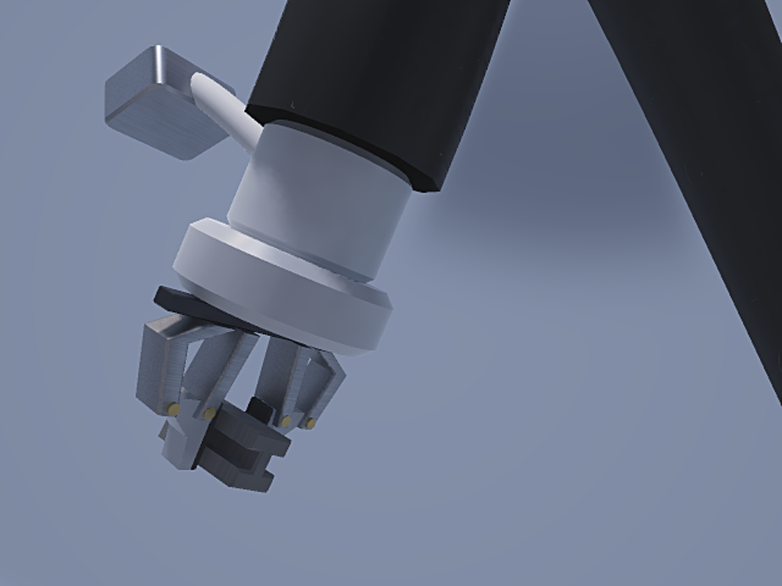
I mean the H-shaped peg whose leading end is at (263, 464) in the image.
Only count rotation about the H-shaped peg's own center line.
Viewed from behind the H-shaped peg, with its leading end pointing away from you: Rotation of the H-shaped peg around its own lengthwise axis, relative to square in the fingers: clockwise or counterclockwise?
Counterclockwise

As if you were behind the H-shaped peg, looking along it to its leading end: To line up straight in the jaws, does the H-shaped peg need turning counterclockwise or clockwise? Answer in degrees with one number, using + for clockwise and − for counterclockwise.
8

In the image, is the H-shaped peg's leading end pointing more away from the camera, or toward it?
Toward

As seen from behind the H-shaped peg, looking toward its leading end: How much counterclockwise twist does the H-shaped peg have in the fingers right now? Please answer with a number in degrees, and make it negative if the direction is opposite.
8

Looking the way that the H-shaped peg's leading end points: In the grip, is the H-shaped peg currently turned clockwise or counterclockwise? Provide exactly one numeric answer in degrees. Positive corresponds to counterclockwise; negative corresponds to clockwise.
8
